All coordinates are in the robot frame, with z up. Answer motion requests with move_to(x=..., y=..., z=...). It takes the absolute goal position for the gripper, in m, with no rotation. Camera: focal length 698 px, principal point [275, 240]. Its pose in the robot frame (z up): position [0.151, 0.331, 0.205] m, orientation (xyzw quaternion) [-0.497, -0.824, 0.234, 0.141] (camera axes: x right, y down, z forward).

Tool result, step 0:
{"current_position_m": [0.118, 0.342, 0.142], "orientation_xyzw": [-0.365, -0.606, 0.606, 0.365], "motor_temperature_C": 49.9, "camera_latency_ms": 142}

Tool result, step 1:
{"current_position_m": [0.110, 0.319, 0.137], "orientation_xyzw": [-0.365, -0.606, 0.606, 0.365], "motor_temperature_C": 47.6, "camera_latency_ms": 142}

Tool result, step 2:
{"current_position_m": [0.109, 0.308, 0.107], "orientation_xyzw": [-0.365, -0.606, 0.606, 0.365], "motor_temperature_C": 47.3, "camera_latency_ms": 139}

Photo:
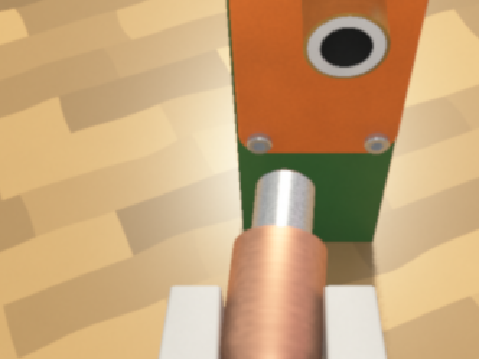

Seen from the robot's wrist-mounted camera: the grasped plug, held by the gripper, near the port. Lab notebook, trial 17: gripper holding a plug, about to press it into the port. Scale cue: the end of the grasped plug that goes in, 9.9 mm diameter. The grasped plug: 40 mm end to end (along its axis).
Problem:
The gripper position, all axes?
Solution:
[0.109, 0.308, 0.107]
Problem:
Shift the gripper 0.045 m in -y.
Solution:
move_to(x=0.109, y=0.263, z=0.107)
